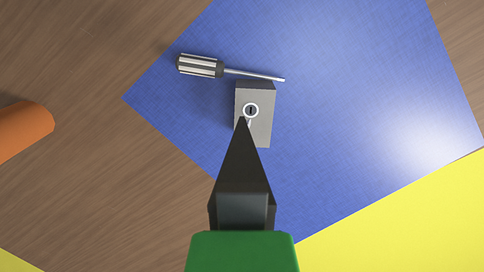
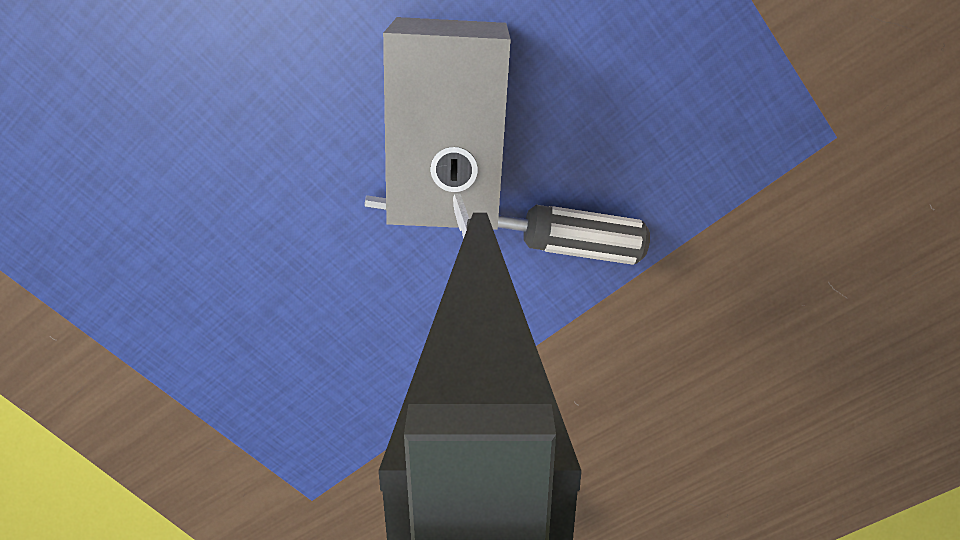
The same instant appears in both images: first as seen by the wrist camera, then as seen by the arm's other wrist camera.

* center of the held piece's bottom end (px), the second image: [456, 200]
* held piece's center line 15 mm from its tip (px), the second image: [463, 220]
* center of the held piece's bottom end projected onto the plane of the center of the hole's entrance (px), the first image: [249, 109]
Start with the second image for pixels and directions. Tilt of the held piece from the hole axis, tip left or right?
left
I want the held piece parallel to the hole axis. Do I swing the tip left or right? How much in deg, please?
11° right
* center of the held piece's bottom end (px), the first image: [250, 120]
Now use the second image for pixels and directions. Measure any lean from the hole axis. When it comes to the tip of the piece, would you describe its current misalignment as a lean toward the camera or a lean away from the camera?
Toward
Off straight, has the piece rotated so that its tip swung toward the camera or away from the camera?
Toward the camera
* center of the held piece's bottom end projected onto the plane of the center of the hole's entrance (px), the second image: [458, 171]
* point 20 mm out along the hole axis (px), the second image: [452, 187]
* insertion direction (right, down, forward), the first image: [0.00, -0.47, 0.88]
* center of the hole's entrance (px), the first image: [250, 110]
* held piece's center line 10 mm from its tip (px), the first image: [248, 123]
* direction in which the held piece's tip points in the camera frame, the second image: [-0.19, -0.55, 0.81]
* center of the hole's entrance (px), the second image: [454, 170]
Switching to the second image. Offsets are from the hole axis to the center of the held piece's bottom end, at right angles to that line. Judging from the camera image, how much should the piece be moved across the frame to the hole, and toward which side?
2 mm toward the left
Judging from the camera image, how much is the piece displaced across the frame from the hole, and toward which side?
2 mm toward the right
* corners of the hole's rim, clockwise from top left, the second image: [451, 158], [457, 159], [456, 180], [450, 180]
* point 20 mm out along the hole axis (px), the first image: [251, 116]
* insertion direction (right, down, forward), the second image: [0.00, -0.47, 0.88]
